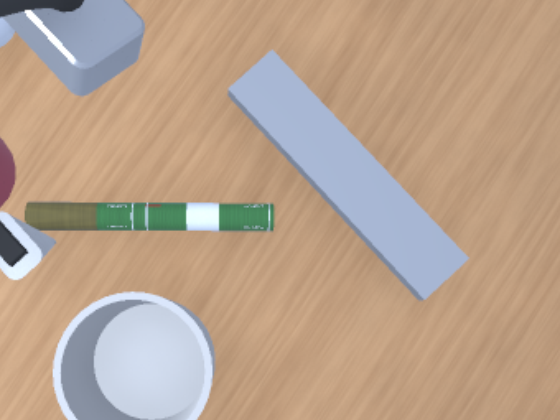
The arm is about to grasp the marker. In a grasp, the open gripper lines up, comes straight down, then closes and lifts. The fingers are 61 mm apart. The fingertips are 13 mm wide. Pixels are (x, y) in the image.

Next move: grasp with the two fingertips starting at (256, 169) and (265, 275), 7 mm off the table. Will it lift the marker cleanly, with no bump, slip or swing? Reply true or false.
true
